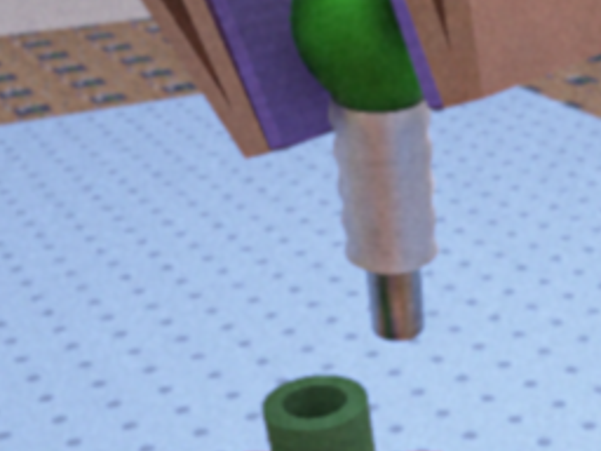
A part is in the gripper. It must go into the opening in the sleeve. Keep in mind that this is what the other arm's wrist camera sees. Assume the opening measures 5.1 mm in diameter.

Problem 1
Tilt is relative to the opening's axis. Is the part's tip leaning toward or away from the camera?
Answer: It's leaning away from the camera.

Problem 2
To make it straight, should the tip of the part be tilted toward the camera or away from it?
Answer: The tip should be tilted 5° toward the camera.

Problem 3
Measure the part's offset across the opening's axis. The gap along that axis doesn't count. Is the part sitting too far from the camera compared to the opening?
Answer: Yes

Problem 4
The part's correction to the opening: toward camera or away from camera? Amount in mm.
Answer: Toward camera, 5.8 mm.

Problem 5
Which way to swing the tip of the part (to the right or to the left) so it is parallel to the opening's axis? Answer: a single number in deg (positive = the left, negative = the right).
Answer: -1

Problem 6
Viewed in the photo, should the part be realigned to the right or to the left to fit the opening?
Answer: Left

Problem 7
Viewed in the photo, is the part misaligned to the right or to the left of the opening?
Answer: Right

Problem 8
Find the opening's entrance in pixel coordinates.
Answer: [315, 401]

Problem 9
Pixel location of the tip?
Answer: [398, 327]

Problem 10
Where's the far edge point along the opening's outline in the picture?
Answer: [313, 385]

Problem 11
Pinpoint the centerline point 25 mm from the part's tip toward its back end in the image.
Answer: [372, 22]

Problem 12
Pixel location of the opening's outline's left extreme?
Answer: [282, 405]

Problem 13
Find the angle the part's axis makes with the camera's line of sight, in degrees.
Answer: 57°

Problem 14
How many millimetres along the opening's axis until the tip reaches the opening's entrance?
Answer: 2.6 mm

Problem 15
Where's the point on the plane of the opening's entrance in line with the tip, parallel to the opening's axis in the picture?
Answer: [401, 354]

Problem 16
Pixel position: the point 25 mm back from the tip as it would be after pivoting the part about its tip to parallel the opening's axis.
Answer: [361, 14]

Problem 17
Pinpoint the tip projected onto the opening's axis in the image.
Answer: [310, 373]
